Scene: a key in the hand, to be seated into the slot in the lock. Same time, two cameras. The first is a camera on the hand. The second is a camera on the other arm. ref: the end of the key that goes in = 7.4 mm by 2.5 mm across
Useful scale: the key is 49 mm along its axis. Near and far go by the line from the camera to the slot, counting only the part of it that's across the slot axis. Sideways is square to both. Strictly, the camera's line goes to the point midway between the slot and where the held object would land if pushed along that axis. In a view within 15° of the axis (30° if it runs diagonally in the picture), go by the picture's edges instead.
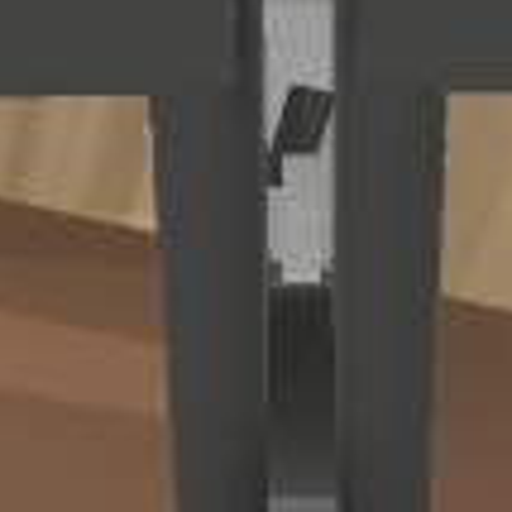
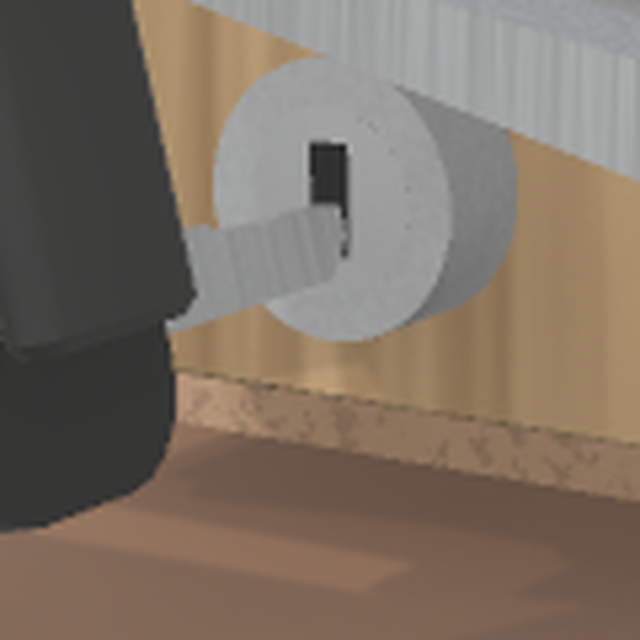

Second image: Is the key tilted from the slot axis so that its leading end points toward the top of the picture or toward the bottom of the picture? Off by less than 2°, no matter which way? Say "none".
none
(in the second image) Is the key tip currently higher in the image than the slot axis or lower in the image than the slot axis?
Lower
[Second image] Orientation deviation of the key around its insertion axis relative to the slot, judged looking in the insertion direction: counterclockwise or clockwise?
counterclockwise
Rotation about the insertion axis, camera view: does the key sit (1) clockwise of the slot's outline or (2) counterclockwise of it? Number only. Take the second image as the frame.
2
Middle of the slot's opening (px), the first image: (298, 139)
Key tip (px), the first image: (301, 169)
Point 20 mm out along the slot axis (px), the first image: (299, 319)
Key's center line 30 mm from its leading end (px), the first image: (302, 458)
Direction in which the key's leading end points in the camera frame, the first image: [-0.01, -0.70, 0.72]
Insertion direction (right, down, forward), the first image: [-0.01, -0.70, 0.72]
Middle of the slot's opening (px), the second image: (329, 199)
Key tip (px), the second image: (329, 224)
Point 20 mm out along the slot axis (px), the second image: (176, 244)
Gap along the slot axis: 1.1 mm
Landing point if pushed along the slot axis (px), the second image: (337, 221)
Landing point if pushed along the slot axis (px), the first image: (301, 160)
